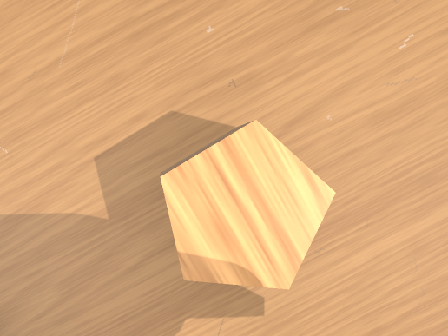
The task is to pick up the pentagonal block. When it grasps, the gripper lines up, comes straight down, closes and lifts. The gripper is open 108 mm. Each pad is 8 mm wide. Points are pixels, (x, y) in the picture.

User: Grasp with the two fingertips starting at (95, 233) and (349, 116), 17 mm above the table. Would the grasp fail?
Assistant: No
